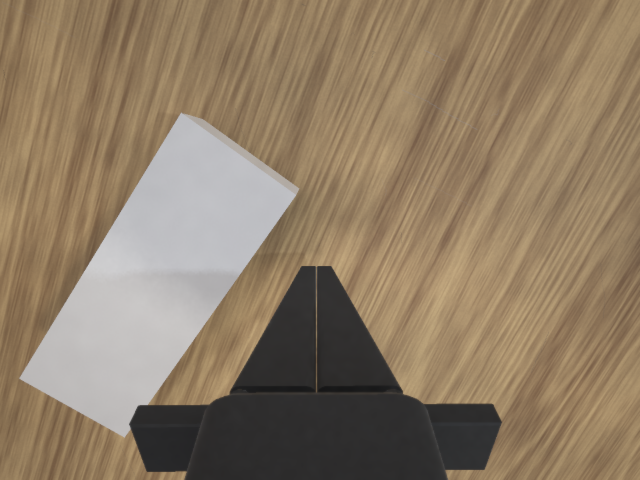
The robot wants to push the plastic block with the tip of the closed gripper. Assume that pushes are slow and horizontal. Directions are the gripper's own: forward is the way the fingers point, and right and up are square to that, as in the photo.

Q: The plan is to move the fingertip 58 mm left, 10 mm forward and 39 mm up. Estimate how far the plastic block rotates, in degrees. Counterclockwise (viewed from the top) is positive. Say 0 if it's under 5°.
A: 34
